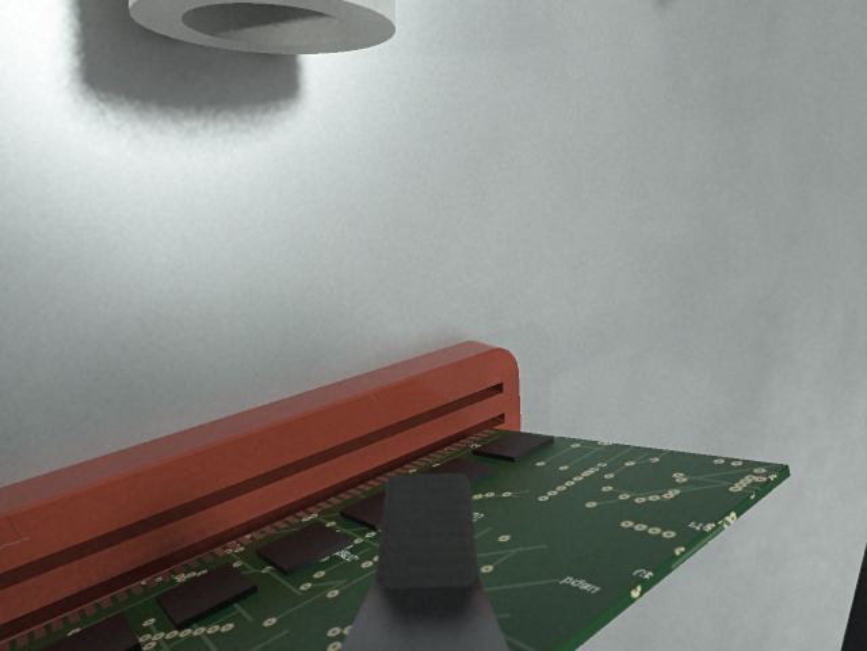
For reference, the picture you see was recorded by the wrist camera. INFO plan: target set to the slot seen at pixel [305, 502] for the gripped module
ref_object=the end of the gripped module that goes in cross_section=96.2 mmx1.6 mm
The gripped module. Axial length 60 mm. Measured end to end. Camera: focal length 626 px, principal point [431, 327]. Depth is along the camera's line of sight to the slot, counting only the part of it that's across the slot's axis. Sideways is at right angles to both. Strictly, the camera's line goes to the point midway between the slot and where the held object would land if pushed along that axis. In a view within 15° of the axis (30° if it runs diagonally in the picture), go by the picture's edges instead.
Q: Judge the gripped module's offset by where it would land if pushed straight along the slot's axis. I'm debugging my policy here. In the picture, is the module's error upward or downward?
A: Downward
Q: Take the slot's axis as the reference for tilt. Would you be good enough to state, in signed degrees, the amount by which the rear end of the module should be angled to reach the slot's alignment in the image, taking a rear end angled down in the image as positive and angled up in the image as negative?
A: +7°
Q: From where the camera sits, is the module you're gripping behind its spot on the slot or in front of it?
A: In front
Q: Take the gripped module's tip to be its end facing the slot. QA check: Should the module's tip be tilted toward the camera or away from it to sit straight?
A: The tip should be tilted 11° toward the camera.
